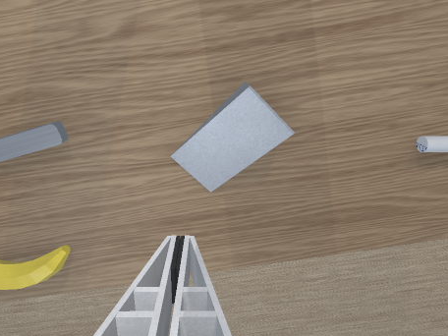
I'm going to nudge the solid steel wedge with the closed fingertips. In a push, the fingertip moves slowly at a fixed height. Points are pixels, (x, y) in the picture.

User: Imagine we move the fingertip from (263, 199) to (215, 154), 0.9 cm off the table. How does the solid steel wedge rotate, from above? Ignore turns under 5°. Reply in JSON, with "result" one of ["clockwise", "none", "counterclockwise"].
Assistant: {"result": "clockwise"}
